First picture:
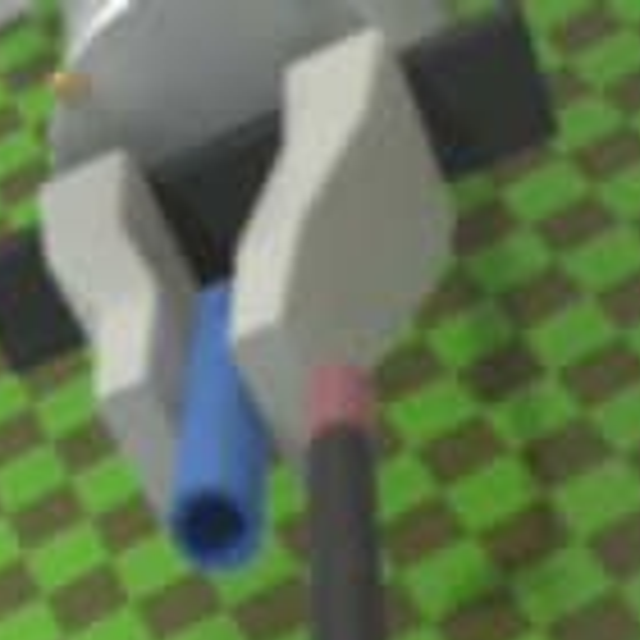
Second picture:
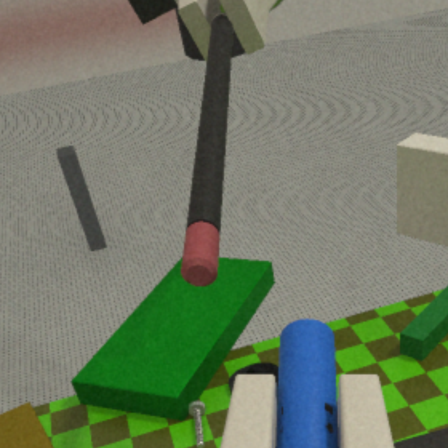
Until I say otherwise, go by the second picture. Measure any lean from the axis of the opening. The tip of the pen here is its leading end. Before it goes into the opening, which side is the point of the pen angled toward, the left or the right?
It's angled toward the right.
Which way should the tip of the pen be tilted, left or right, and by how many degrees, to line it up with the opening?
Left, 3 degrees
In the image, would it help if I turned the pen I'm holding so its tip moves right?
No
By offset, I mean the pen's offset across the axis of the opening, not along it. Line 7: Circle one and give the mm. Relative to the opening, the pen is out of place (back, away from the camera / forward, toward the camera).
Forward, toward the camera, 9.4 mm
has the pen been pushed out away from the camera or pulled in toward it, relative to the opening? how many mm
pulled in toward the camera, 9.4 mm
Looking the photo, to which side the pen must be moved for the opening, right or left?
Right
